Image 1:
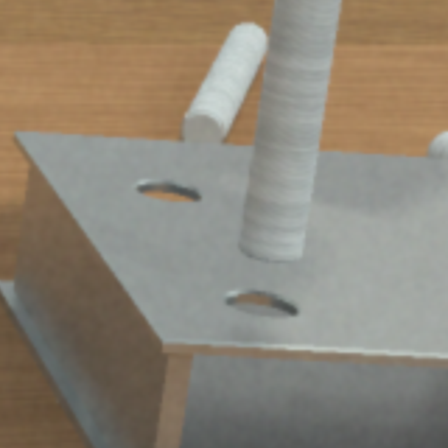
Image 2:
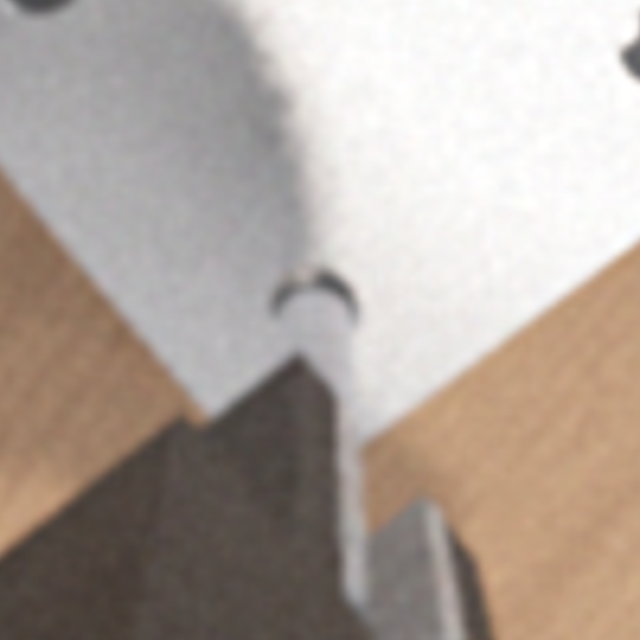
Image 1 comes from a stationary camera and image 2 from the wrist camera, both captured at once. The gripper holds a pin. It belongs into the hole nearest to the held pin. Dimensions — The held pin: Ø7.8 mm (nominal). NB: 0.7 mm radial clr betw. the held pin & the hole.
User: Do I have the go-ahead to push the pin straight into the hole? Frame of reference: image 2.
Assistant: Yes. It's lined up and straight, so slide it straight in.
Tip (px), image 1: [269, 255]
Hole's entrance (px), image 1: [262, 303]
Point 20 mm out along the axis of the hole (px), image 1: [285, 148]
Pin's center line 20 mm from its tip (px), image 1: [292, 99]
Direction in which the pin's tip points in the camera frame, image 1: [-0.10, 0.96, 0.25]
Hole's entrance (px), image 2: [314, 310]
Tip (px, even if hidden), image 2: [313, 326]
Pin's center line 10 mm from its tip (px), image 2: [313, 353]
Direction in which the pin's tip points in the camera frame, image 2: [0.00, -0.23, 0.97]
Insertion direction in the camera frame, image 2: [0.00, -0.23, 0.97]
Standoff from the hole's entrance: 6 mm
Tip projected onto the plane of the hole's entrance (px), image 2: [313, 310]
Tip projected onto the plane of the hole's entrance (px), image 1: [261, 303]
